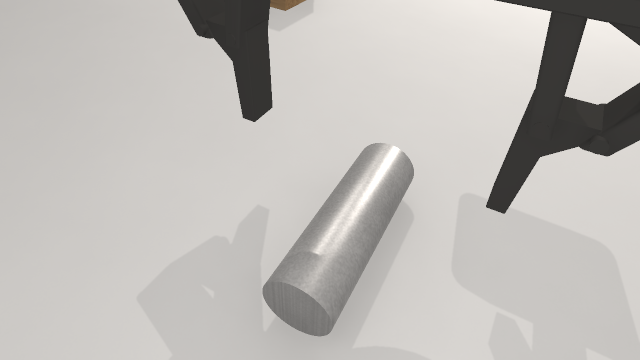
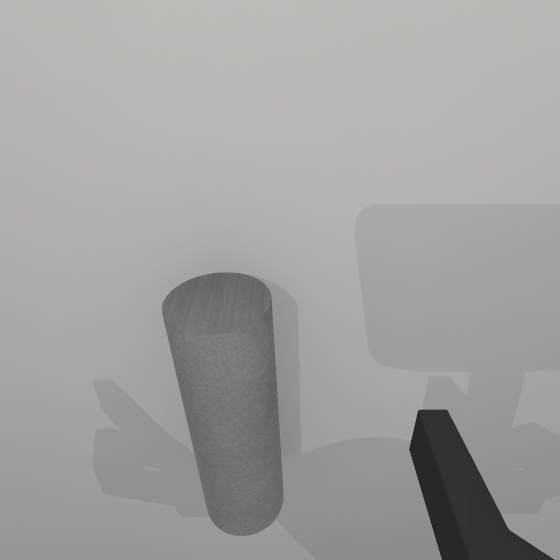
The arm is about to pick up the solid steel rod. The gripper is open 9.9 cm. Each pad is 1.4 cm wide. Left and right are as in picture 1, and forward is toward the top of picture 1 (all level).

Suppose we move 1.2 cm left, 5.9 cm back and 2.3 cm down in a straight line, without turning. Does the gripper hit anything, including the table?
No.
